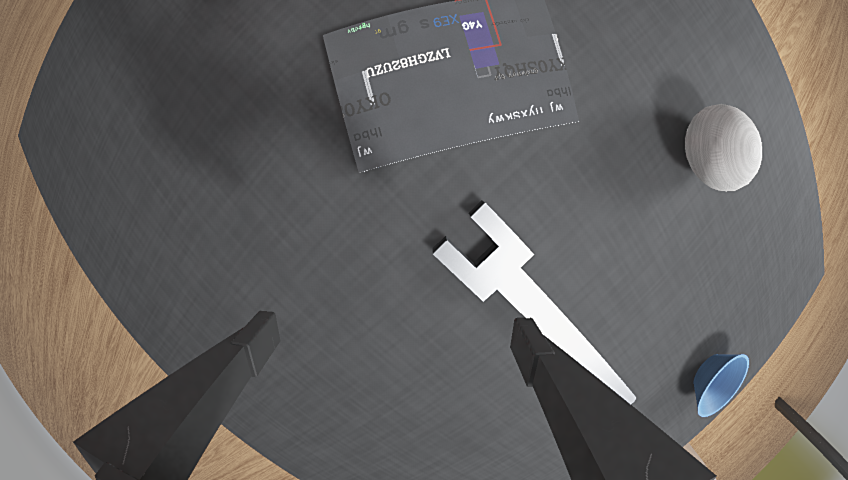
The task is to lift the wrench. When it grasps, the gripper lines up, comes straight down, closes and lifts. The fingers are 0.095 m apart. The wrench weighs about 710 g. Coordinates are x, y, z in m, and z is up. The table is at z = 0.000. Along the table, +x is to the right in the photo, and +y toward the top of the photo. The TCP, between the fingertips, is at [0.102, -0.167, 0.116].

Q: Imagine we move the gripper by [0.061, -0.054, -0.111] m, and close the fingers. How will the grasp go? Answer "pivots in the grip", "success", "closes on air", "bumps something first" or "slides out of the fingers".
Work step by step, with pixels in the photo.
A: Open fingertips: [423, 317] and [543, 315]
Their height above the table: 0.004 m
Way in: a finger hits the wrench at [548, 312].
Answer: bumps something first

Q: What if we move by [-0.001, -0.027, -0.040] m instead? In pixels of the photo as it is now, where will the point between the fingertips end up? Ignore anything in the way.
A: [398, 338]
